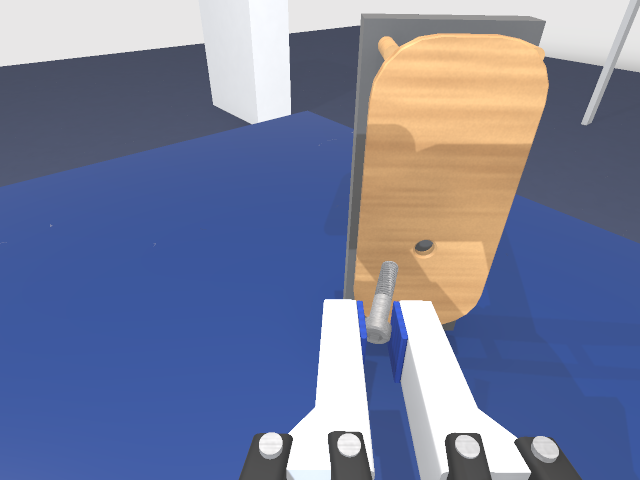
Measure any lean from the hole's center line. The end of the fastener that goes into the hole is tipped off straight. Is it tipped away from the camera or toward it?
toward
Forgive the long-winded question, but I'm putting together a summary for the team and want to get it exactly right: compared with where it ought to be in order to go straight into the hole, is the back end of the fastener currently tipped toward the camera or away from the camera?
Away
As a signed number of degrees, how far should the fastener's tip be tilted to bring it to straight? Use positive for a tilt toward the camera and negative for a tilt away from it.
-4°
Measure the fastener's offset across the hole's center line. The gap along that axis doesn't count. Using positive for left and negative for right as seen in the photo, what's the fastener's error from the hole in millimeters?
+13 mm
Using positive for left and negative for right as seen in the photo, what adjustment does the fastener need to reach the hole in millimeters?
-13 mm
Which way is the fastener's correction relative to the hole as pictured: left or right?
Right
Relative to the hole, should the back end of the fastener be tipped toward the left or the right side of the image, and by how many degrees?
Toward the right side, 18 degrees
